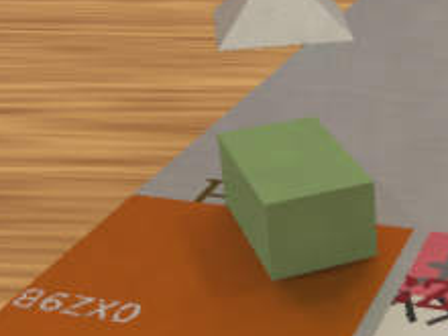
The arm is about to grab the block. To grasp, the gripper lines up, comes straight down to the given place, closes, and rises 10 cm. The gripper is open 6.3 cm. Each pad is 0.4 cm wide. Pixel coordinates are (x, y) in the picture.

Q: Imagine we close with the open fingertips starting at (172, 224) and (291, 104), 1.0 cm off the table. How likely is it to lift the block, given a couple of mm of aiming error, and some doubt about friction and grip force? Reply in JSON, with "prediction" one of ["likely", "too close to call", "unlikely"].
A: {"prediction": "unlikely"}
